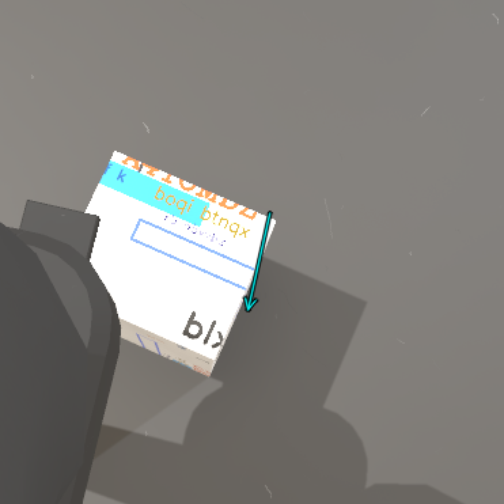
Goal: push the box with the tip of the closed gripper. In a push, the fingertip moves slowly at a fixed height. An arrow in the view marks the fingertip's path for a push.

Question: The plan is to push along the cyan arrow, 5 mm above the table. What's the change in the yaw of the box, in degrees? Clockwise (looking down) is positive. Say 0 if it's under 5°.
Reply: 39
